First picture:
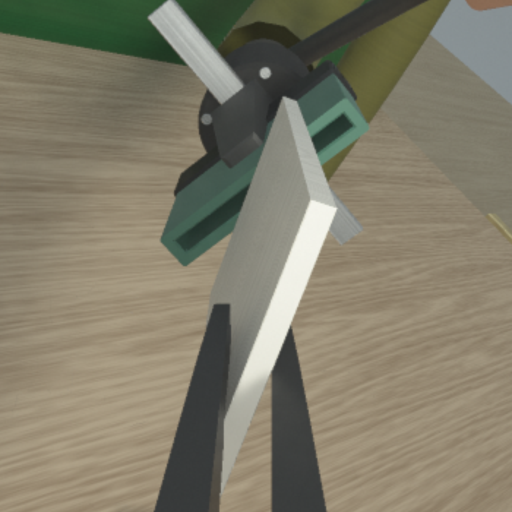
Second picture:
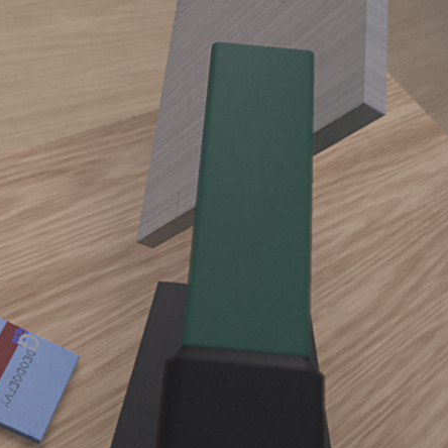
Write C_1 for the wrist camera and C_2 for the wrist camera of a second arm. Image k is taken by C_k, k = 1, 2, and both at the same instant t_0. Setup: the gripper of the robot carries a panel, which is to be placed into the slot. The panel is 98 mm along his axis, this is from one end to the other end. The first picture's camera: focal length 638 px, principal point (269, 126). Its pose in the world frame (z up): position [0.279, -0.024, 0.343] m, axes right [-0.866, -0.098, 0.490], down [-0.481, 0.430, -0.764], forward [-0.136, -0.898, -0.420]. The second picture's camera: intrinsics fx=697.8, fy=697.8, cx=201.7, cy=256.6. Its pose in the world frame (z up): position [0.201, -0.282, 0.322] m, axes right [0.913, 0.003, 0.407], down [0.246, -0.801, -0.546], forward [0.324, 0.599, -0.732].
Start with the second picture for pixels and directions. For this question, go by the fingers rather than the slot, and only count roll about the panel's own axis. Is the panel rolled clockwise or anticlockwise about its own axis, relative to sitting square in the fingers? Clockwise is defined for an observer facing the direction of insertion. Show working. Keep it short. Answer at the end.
Across its leading end, its midline runs from (225, 188) to (245, 196)
Square in the fingers, that would run from (228, 186) to (242, 197)
So it's rolled about 20° clockwise
Answer: clockwise
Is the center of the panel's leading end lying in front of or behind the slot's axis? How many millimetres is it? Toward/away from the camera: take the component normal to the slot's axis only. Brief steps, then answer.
The second picture: leading end at (235, 192), slot at (237, 204)
The first picture: leading end at (252, 199), slot at (262, 185)
Let g be the gap along the axis, d the offset away from the second picture's camera, and s the offset to the right in the second picture
s ≈ -0.5 mm
In the second picture it looks 2.2 mm out along the axis: 0.86 g - 0.51 d = 2.2
In the first picture it looks -3.0 mm across the axis (right is positive): -0.79 d - 0.61 s = -3.0
Solving: g = 5.0 mm, d = 4.2 mm
Answer: behind, 4.2 mm
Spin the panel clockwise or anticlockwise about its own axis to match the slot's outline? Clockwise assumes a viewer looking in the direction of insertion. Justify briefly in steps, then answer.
Across its leading end, its midline runs from (225, 188) to (245, 196)
Matched to the slot, that would run from (223, 190) to (247, 193)
So it's rolled about 31° anticlockwise
Answer: clockwise
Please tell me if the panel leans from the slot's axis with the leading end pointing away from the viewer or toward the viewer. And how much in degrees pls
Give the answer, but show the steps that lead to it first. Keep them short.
Leading end at (235, 192)
30 mm back along its center line: (250, 61)
If it were straight, that would be at (244, 66)
The difference has a component of 5.6 px toward the viewer
At about 3.45 px/mm, that's 5.6 / 3.45 = 1.6 mm
Its tail end leans asin(1.6 / 30) = 3° that way, so its leading end points away from the viewer
Answer: away, 3°
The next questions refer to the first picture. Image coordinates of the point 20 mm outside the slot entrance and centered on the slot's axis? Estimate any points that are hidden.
(261, 210)
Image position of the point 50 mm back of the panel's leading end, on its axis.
(251, 267)
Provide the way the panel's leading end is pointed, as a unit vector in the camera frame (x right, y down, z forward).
[-0.02, -0.21, 0.98]
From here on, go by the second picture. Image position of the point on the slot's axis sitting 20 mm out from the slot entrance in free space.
(243, 112)
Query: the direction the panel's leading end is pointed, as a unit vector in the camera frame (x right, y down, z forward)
[-0.12, 0.91, -0.39]
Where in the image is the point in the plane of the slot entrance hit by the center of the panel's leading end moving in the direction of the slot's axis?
(233, 216)
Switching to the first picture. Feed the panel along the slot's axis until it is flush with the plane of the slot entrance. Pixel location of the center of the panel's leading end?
(252, 193)
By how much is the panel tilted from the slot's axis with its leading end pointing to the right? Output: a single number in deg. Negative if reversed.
-1
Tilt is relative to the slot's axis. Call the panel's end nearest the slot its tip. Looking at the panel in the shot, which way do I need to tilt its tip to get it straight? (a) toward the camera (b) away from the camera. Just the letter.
a
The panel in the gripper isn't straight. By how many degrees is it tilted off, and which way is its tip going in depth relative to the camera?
3°, tip away from the camera
